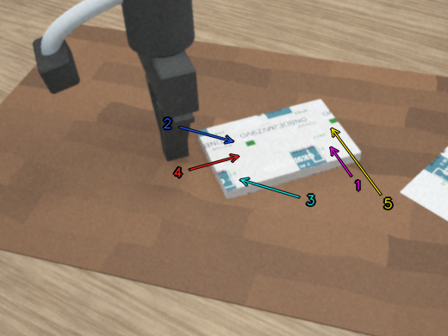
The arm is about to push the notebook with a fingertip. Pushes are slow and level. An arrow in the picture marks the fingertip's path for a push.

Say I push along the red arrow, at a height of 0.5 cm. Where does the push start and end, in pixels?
From [189, 169] to [238, 156]

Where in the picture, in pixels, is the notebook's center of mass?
[277, 145]

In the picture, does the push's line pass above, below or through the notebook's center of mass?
Through it

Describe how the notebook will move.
It slides along with almost no turn.
